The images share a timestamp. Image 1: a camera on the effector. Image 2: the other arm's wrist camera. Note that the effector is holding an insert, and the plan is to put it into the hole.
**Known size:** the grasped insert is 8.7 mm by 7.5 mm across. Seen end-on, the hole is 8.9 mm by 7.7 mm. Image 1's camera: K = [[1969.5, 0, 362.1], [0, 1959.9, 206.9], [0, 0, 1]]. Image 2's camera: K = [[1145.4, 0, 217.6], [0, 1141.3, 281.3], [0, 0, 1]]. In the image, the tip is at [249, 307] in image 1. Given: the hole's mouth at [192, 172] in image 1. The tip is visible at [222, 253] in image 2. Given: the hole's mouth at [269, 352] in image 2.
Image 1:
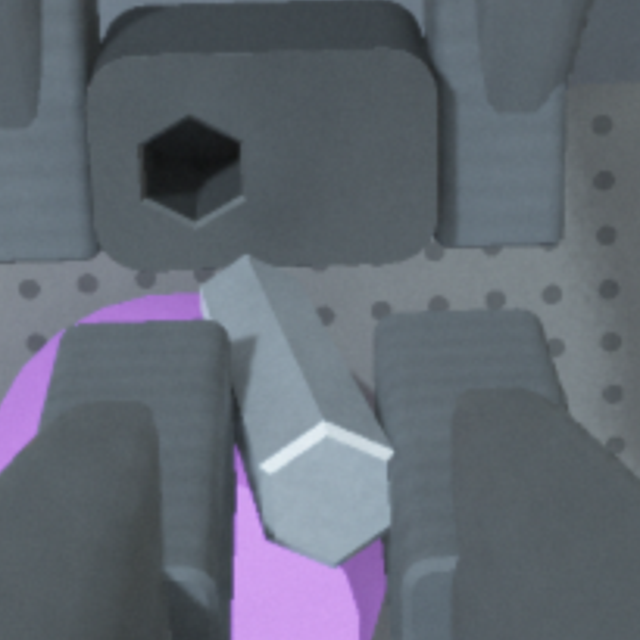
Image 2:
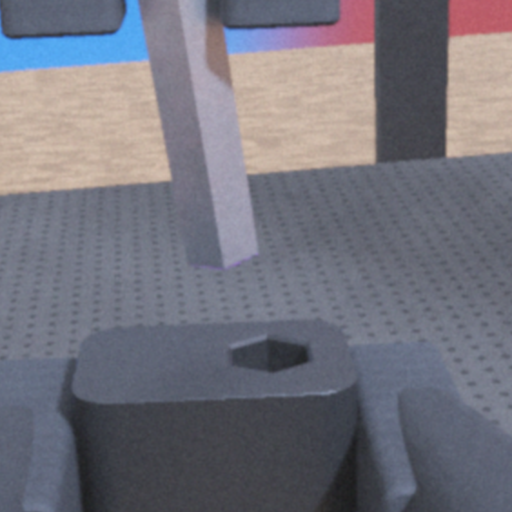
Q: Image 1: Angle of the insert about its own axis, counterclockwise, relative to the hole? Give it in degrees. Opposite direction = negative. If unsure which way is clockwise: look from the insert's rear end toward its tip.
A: 1.7
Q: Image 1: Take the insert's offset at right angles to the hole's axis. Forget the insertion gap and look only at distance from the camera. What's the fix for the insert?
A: Move it toward the camera.
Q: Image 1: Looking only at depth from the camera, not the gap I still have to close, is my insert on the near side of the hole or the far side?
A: It's on the far side.
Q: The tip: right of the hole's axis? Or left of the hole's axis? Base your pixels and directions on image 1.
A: right
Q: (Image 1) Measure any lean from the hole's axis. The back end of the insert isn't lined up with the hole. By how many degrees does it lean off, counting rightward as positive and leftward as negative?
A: +5.5°
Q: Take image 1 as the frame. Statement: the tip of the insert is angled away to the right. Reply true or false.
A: false
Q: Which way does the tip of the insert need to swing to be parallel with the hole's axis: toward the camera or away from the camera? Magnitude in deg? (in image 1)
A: 10.4° toward
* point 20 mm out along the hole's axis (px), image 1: [181, 266]
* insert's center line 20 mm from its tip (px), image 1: [278, 374]
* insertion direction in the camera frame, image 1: [-0.04, -0.35, 0.94]
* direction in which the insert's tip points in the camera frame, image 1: [-0.15, -0.18, 0.97]
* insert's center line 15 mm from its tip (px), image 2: [200, 124]
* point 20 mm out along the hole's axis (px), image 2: [265, 163]
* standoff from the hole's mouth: 8 mm
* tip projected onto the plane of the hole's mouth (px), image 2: [224, 322]
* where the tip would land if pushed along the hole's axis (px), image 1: [251, 268]
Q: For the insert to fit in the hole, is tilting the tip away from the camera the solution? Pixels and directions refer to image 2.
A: No
